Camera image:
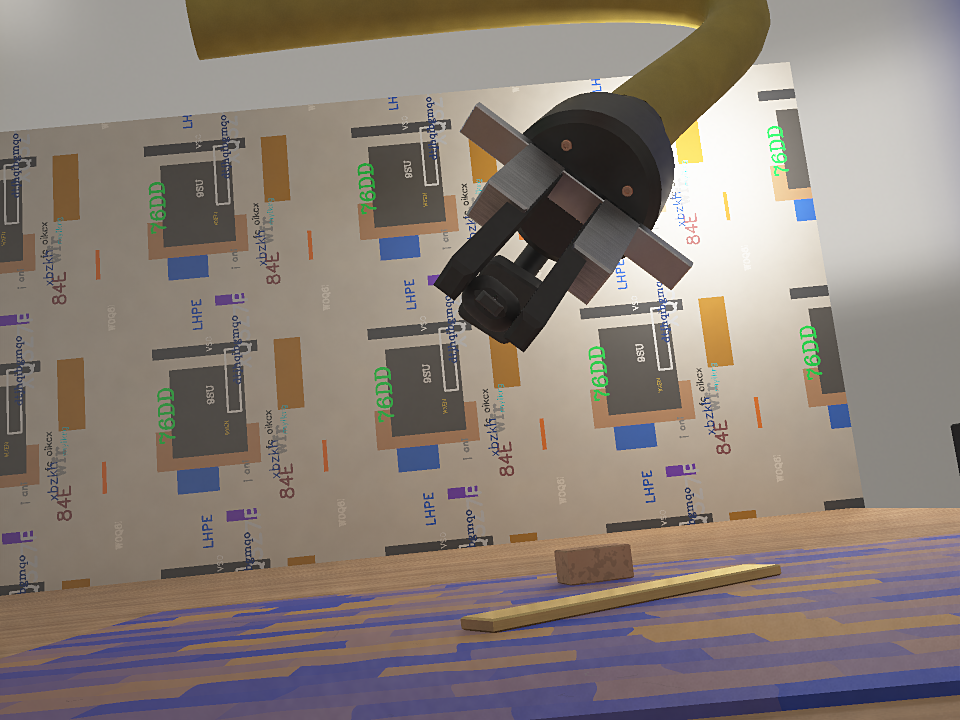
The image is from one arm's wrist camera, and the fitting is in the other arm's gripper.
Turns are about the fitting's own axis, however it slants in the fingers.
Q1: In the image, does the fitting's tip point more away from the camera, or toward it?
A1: toward
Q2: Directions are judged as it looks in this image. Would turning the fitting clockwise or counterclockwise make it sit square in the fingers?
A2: counterclockwise
